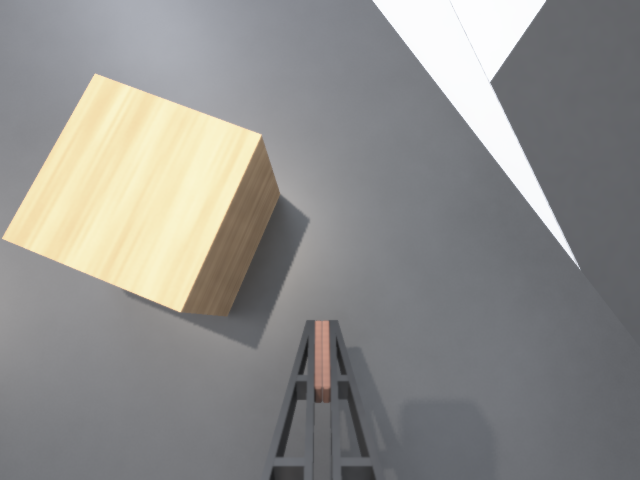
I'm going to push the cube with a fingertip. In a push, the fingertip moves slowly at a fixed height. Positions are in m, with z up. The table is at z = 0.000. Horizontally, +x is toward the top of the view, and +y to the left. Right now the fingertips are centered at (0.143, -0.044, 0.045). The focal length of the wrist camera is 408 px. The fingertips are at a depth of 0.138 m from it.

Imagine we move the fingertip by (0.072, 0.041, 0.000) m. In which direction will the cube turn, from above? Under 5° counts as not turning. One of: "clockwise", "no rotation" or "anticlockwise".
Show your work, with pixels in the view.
The push goes from (322, 328) to (211, 131).
In the view, it goes mostly up.
The center of mass is at (170, 211). Projected to the push's height, it's at (156, 201).
The push's line passes right of the center of mass.
Pushing up, right of the center of mass, turns it counterclockwise.
Answer: anticlockwise

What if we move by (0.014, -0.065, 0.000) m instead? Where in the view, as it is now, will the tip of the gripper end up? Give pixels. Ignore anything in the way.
(512, 286)

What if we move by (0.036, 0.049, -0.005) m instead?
(187, 228)

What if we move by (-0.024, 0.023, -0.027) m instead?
(263, 391)
